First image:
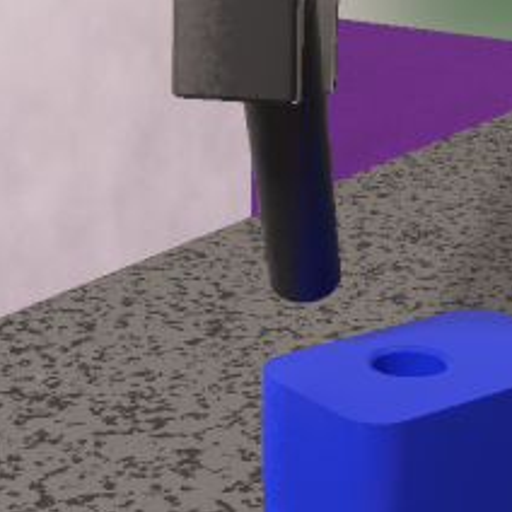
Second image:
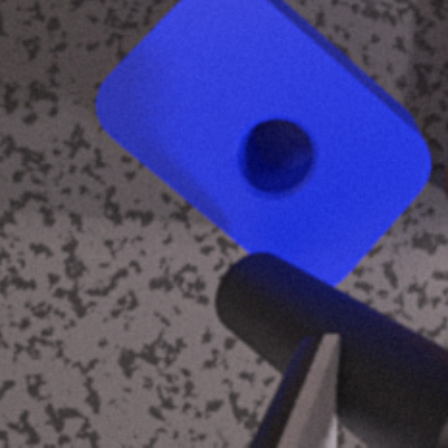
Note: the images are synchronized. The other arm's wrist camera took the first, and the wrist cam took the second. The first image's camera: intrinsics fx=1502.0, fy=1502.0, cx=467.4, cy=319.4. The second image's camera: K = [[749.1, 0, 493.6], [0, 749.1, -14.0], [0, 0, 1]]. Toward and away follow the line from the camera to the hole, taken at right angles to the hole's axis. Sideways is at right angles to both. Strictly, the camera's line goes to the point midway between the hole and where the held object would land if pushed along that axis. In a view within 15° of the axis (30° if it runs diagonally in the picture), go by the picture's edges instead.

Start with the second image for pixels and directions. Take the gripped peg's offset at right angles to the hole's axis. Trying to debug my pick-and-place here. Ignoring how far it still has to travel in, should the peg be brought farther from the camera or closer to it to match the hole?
Closer
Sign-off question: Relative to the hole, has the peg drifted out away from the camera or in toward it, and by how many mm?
Out away from the camera, 21.7 mm
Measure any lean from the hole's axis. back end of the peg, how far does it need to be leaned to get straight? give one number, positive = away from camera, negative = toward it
+15°
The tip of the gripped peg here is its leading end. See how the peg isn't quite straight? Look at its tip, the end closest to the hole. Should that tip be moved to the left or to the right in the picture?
Right
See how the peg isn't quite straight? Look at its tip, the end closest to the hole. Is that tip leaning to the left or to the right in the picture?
Left
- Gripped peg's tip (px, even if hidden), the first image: (305, 279)
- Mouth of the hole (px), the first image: (409, 360)
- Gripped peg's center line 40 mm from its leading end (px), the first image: (289, 139)
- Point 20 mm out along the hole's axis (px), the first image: (412, 271)
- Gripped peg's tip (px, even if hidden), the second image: (252, 291)
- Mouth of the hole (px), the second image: (275, 156)
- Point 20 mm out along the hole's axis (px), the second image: (262, 175)
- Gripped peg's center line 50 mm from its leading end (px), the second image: (386, 382)
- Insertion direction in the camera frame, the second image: [-0.17, 0.04, 0.98]
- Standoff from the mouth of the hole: 15.7 mm
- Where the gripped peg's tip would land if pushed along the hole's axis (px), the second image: (263, 265)
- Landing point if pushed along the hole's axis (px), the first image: (304, 348)
